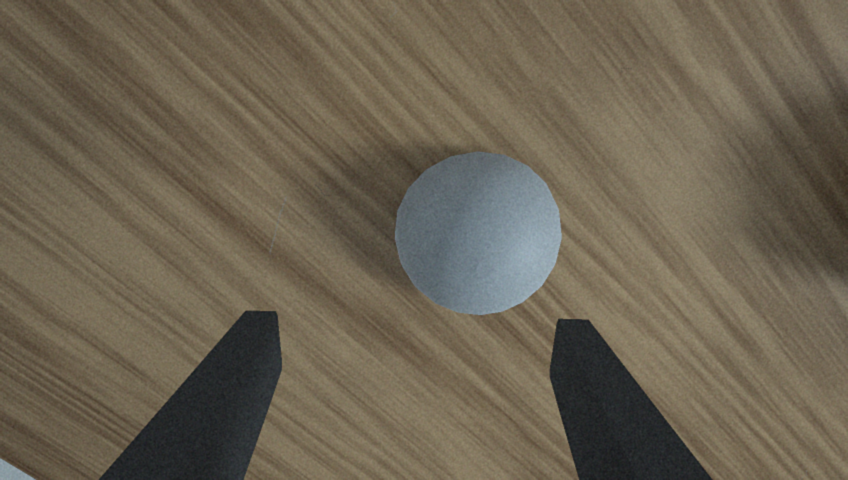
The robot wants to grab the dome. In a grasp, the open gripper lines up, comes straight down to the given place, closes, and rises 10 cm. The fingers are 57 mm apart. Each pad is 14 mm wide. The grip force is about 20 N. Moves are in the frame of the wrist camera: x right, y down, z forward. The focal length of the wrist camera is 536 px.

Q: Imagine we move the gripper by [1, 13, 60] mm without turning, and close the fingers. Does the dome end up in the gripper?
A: No.

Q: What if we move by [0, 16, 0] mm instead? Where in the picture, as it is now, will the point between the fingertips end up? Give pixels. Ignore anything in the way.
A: [416, 421]

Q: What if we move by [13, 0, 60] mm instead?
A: [460, 306]
